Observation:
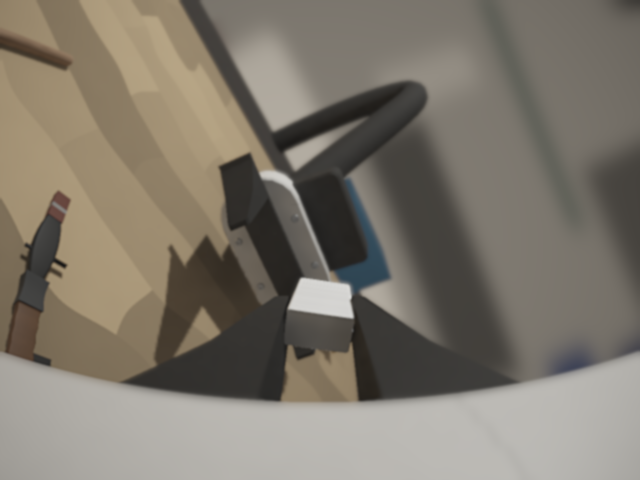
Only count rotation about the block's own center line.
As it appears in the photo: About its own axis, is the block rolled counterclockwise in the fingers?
no
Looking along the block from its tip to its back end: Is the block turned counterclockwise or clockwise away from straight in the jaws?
counterclockwise
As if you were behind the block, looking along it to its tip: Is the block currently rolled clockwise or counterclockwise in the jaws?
clockwise
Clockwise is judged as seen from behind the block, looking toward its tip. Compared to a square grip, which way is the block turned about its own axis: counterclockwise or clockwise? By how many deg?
clockwise, 8°
